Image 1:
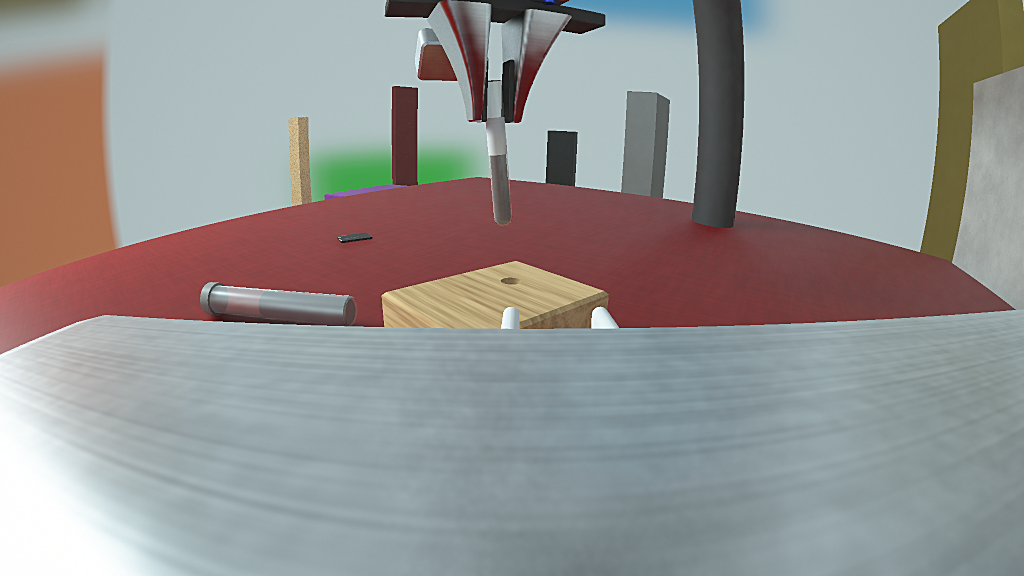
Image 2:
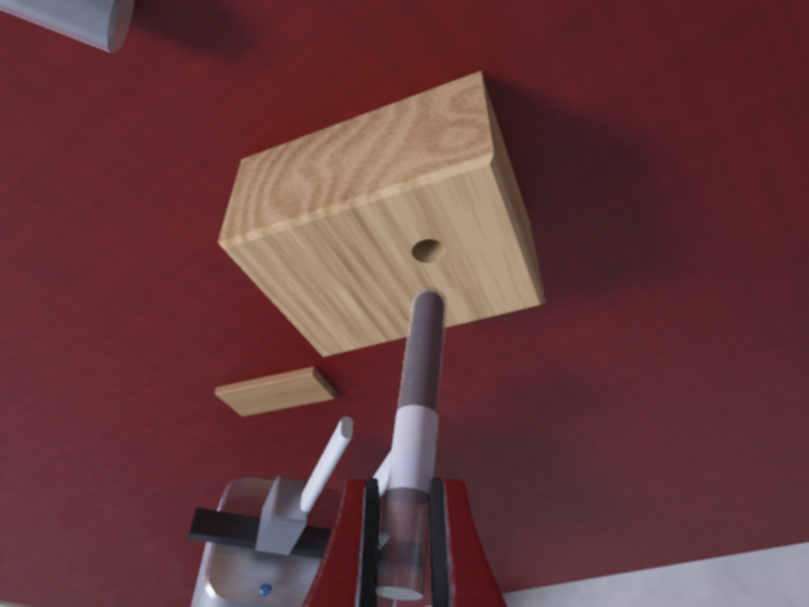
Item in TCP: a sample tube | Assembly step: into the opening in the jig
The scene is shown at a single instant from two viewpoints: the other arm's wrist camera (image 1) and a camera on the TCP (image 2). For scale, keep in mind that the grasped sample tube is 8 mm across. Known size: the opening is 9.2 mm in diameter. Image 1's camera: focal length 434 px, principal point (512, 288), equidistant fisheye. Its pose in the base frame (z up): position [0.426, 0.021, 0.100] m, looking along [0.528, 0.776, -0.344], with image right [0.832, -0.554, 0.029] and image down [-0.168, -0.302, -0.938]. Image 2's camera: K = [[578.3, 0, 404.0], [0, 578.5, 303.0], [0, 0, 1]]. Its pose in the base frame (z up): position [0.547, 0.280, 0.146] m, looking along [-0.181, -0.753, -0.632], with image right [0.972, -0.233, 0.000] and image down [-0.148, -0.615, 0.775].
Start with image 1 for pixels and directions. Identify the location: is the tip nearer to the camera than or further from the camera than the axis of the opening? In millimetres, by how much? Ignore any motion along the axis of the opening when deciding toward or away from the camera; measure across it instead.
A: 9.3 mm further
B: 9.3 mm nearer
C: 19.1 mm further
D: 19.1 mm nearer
A
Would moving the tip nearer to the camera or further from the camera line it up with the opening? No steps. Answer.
Nearer
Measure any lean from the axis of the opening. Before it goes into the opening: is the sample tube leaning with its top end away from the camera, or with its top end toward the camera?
toward
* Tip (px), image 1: (503, 225)
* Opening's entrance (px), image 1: (511, 281)
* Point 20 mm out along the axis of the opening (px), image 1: (512, 236)
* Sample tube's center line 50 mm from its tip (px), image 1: (494, 113)
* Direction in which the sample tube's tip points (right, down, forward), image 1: [0.08, 0.92, 0.38]
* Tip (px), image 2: (430, 291)
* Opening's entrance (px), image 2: (428, 251)
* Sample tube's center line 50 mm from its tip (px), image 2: (407, 507)
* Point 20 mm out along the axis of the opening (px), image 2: (430, 309)
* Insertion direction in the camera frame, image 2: [0.00, -0.77, 0.63]
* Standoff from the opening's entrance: 22.7 mm
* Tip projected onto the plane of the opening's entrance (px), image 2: (428, 223)
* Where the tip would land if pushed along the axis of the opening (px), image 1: (502, 274)
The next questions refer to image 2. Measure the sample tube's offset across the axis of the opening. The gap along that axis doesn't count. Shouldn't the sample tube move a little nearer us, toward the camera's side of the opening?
No
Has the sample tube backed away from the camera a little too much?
No
